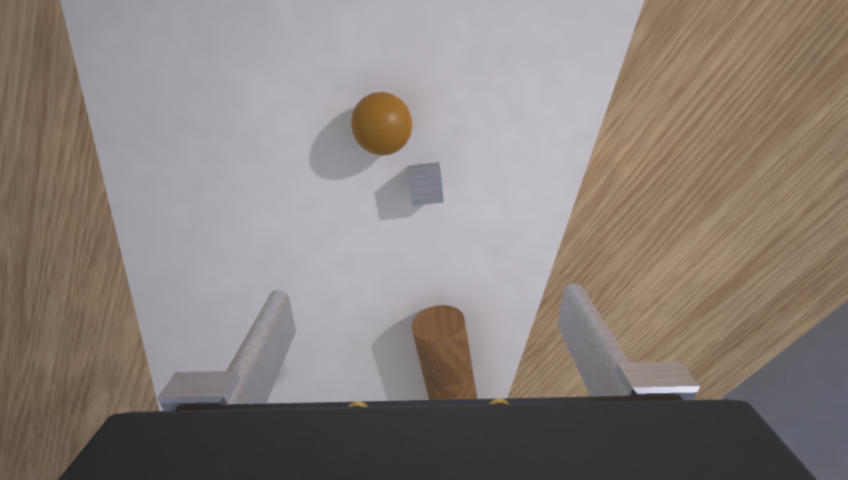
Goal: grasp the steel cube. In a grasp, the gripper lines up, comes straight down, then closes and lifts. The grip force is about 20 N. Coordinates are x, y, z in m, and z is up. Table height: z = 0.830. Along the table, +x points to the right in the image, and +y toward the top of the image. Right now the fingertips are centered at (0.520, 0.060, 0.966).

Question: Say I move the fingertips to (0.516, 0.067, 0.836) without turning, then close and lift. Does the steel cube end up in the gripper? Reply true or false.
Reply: true
